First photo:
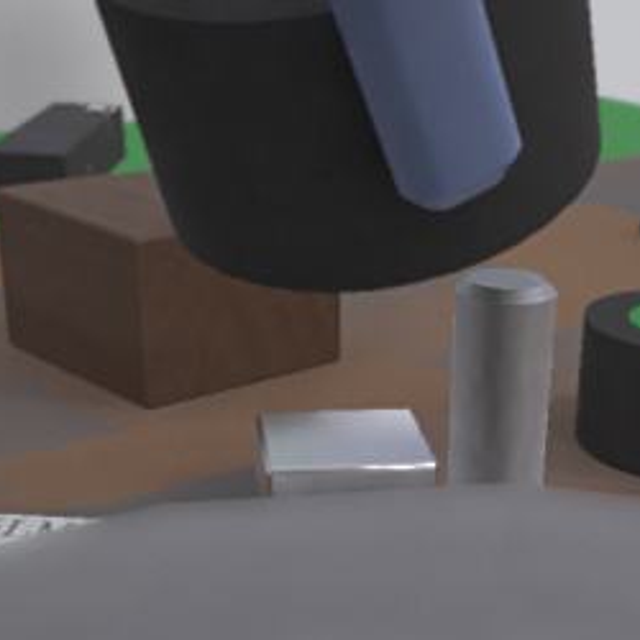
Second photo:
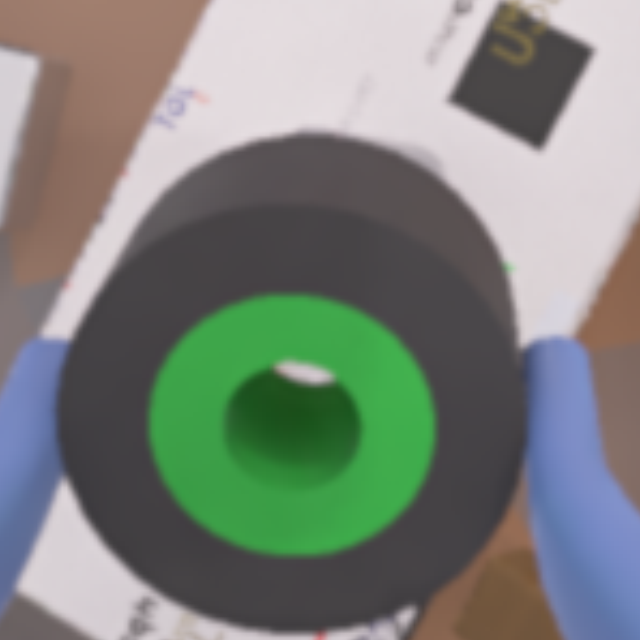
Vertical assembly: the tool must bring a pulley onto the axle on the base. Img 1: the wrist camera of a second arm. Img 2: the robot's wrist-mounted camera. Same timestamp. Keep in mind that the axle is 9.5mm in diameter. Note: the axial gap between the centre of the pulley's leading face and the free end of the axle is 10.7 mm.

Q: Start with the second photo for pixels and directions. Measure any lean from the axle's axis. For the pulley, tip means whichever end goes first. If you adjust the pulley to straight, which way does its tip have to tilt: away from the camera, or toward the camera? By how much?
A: Toward the camera, 10.5 degrees
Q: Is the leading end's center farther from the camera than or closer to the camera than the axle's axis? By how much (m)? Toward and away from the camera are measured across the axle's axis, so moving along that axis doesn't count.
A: closer, 0.003 m
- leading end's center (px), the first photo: (385, 173)
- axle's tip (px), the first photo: (506, 278)
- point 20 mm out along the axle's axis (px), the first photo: (519, 46)
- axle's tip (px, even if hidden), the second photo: (310, 174)
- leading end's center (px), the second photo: (314, 325)
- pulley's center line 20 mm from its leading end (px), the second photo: (293, 422)
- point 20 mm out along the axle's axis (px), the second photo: (241, 168)
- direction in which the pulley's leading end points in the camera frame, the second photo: [-0.01, -0.28, 0.96]
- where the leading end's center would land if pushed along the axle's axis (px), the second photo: (346, 318)
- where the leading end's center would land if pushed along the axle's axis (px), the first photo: (383, 300)
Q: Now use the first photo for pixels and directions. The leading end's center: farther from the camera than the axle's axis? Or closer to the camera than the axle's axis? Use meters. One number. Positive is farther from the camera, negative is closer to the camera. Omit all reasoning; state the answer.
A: -0.009
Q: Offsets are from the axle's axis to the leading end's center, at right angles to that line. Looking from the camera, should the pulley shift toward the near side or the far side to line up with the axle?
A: Far side
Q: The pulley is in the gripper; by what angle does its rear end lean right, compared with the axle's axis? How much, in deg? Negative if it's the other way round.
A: -11.1
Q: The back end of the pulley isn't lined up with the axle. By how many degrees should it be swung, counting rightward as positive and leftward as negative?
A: +11.1°
